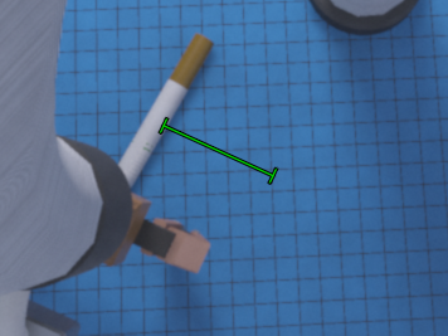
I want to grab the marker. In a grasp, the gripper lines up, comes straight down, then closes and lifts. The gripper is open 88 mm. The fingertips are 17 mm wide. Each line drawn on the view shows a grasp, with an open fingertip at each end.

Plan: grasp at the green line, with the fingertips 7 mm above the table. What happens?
A finger hits the marker on the way in.
